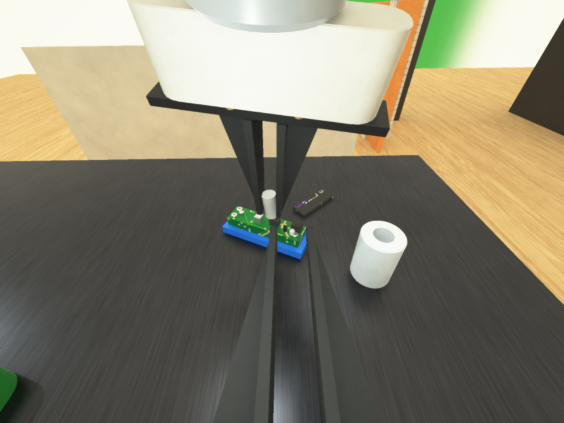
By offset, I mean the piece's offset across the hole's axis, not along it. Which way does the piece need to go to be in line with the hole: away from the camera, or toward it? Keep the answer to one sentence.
It needs to go away from the camera.
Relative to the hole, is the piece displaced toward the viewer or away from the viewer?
Toward the viewer
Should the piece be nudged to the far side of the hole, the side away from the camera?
Yes
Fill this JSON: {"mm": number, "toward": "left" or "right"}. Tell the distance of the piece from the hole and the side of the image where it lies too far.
{"mm": 1.8, "toward": "left"}
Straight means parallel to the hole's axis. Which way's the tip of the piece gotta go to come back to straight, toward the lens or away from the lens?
Toward
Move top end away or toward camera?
away
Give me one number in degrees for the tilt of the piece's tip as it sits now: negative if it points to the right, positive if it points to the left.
-4.1°
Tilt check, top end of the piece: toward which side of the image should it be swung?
Right
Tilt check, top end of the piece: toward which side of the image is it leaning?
Left
